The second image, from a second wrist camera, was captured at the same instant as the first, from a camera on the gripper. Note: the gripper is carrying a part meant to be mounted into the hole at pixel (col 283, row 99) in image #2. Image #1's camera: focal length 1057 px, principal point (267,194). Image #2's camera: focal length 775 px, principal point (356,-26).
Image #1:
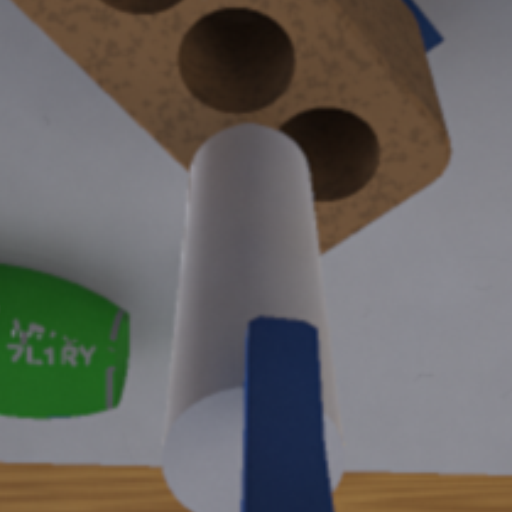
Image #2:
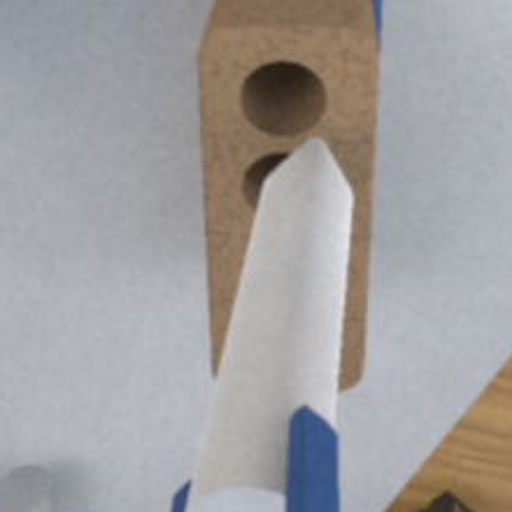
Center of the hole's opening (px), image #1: (324,156)
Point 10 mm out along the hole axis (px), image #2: (280,123)

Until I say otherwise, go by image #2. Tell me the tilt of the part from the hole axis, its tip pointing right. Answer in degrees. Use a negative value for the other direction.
5
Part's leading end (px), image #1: (248,135)
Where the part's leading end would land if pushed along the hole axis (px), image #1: (249,134)
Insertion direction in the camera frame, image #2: [-0.04, -0.37, 0.93]

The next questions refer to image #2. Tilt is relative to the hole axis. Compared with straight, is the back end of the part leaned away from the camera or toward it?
Away from the camera

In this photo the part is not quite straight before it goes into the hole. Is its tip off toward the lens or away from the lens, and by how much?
Toward the lens, 4°

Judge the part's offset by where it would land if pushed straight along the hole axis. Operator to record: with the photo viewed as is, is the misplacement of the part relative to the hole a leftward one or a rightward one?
Rightward
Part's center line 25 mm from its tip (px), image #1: (249,201)
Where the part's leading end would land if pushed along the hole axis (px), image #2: (315,144)
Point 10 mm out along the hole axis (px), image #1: (327,186)
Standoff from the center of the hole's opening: 0.4 mm
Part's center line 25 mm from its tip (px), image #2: (303,222)

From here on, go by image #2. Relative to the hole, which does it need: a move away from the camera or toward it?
toward

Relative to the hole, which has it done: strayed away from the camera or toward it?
away
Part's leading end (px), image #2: (315,145)

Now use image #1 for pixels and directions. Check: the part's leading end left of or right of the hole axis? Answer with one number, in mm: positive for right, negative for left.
-13.3

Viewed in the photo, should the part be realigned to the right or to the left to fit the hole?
Right
